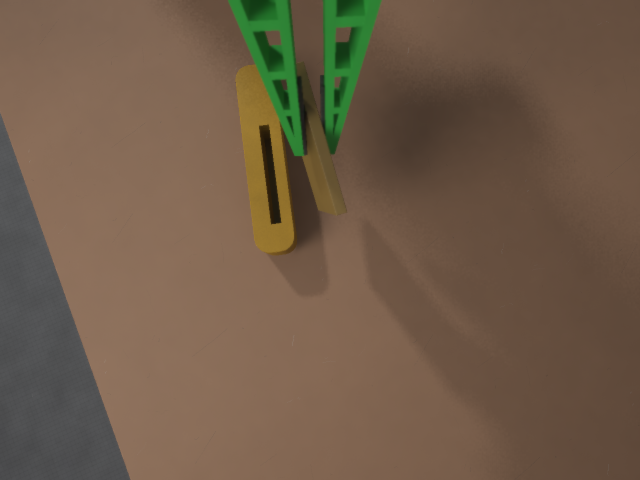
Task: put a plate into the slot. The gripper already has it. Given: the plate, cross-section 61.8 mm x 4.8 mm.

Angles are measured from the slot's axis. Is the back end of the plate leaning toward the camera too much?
Yes
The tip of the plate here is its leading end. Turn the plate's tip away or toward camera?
toward
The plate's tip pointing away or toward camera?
away
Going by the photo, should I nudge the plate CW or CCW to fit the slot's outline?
Nudge it 10° CW.
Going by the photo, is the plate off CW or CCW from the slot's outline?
It's off 10° CCW.
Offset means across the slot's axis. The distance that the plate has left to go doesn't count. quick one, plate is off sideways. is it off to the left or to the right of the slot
to the right
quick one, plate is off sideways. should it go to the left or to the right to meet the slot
to the left
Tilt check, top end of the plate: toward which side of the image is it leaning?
Right
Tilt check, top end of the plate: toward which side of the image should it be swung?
Left
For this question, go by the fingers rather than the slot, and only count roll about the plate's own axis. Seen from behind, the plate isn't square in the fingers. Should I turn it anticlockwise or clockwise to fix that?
clockwise
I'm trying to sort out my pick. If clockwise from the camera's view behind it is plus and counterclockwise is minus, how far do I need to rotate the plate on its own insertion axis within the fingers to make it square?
14°
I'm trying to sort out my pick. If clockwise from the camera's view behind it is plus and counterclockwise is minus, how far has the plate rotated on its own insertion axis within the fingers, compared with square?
-14°
